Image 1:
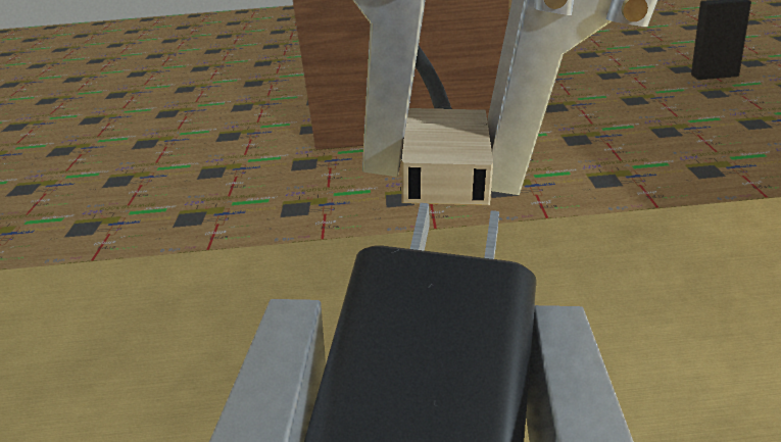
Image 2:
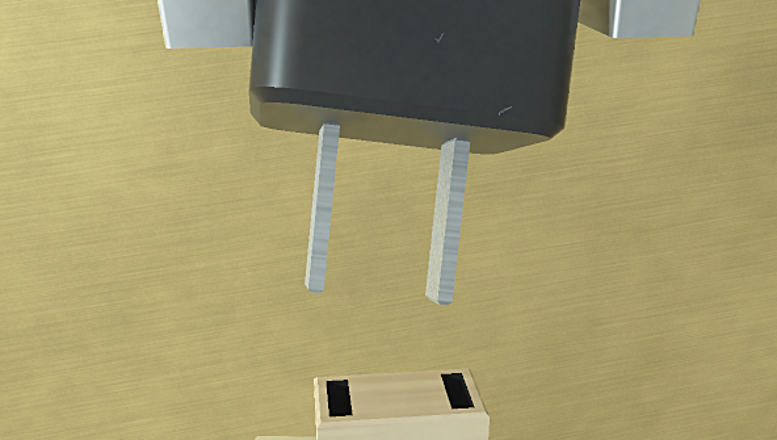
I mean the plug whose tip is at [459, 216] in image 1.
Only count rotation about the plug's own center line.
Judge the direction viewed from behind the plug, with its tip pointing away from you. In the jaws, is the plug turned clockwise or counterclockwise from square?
counterclockwise
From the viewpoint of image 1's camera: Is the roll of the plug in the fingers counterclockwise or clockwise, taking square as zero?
counterclockwise
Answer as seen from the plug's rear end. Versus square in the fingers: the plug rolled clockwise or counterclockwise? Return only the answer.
counterclockwise
